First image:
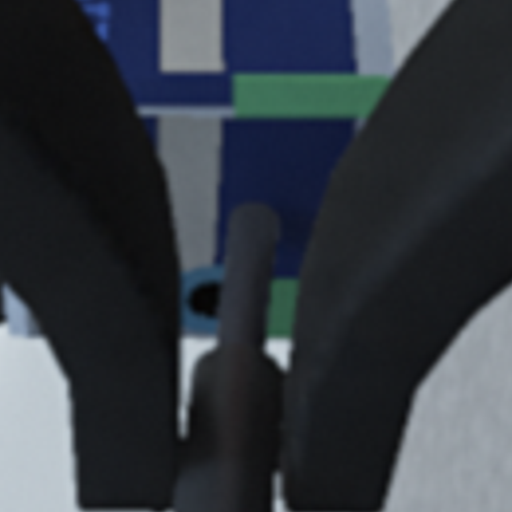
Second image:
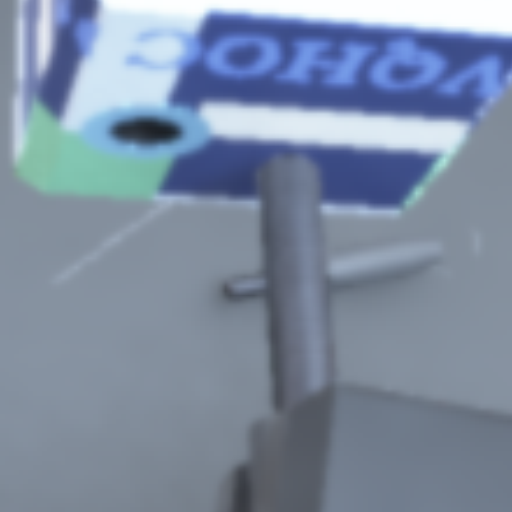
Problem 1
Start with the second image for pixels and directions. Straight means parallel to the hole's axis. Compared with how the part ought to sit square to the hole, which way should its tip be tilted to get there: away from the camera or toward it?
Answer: Toward it

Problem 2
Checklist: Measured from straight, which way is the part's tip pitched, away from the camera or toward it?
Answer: The tip is pitched 5° away from the camera.

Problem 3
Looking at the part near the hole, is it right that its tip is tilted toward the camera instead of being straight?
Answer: No

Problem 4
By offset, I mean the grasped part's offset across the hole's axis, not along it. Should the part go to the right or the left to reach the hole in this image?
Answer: The left

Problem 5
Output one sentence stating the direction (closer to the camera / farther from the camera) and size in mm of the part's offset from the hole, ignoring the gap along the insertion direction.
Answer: The part is 4.9 mm farther from the camera.

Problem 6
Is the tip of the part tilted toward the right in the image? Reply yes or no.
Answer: no

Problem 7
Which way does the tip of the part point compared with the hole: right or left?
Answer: Left

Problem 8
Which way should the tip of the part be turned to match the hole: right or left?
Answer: Right
